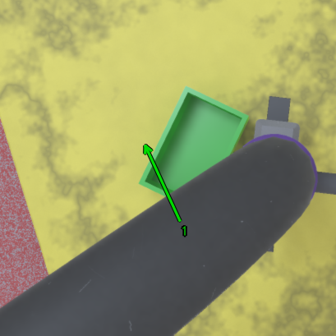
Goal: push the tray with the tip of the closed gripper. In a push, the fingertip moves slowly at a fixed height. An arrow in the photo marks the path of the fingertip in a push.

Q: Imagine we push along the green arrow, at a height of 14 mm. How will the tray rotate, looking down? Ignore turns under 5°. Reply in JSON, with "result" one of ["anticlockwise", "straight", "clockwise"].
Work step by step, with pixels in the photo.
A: The push goes from (179, 220) to (145, 145).
In the photo, it goes mostly up.
The center of mass is at (196, 150).
The push's line passes left of the center of mass.
Pushing up, left of the center of mass, turns it clockwise.
Answer: {"result": "clockwise"}
